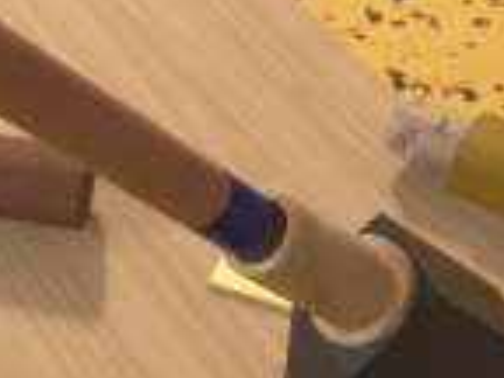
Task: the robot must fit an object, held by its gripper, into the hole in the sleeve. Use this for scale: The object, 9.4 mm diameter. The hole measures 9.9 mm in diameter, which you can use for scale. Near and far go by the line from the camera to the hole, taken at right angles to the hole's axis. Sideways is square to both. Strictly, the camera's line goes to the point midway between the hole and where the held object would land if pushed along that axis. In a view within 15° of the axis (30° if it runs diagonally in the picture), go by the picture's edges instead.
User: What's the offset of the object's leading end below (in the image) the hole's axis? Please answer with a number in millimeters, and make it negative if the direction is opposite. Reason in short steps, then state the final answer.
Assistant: Leading end at x=245, y=223, hole at x=257, y=230
Gap along the axis ≈ 2.9 mm
Pushed straight in, it lands at x=257, y=230
Its miss has a component of 0.1 px up in the image
Scale that way ≈ 7.26 px/mm
Offset = 0.1 / 7.26 = 0.0 mm
Answer: 0.0
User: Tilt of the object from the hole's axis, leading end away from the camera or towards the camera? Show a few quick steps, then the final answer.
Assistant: If it were straight, the object would be seen about 42° from end-on
It's seen about 39° from end-on
Its tail end leans 42 - 39 = 3° towards the camera, so its leading end points away from the camera
Answer: away
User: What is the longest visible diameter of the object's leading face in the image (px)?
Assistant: 54
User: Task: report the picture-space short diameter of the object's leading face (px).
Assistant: 42
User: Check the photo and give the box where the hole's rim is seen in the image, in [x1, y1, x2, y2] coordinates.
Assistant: [228, 197, 287, 264]
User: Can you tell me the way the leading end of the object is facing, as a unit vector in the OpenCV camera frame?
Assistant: [0.58, 0.38, 0.72]
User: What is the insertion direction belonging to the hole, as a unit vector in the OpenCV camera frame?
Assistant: [0.62, 0.37, 0.69]
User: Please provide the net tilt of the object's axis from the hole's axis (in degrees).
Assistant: 3
